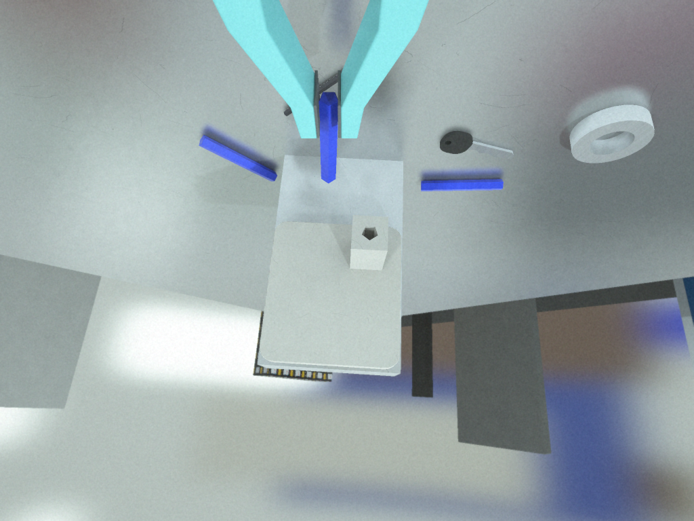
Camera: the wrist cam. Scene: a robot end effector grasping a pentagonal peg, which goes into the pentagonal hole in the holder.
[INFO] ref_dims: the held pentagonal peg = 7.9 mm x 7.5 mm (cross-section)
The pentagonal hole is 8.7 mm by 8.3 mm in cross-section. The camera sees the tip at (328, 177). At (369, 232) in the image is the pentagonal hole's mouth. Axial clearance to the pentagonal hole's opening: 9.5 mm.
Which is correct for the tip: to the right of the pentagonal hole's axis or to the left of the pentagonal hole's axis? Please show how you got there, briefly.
Tip at (328, 177), pentagonal hole at (369, 232)
Gap along the axis ≈ 9.5 mm
Pushed straight in, it lands at (329, 186)
Its miss has a component of 42.0 px left
Scale that way ≈ 1.81 px/mm
Offset = 42.0 / 1.81 = 23.2 mm
Final answer: left
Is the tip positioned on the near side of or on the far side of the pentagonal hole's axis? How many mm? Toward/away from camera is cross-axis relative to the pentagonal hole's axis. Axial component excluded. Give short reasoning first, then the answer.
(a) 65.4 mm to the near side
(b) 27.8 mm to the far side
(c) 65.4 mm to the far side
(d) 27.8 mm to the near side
Tip at (328, 177), pentagonal hole at (369, 232)
Gap along the axis ≈ 9.5 mm
Pushed straight in, it lands at (329, 186)
Its miss has a component of 45.3 px to the far side
Scale that way ≈ 1.63 px/mm
Offset = 45.3 / 1.63 = 27.8 mm
Final answer: b
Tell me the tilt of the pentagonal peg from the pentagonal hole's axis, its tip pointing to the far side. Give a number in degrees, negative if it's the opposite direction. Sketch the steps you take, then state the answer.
If it were straight, the pentagonal peg would be seen about 32° from end-on
It's seen about 31° from end-on
Its back end leans 32 - 31 = 1° to the near side, so its tip points to the far side
Final answer: 1
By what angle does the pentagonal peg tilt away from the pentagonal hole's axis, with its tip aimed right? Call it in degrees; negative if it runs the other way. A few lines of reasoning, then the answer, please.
Tip at (328, 177)
50 mm back along its center line: (328, 113)
If it were straight, that would be at (323, 112)
The difference has a component of 4.9 px right
At about 2.39 px/mm, that's 4.9 / 2.39 = 2.1 mm
Its back end leans asin(2.1 / 50) = 2° that way, so its tip points left
Final answer: -2
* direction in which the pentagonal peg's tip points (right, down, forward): [-0.04, 0.33, 0.94]
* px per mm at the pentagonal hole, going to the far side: 1.7
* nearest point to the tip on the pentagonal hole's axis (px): (371, 225)
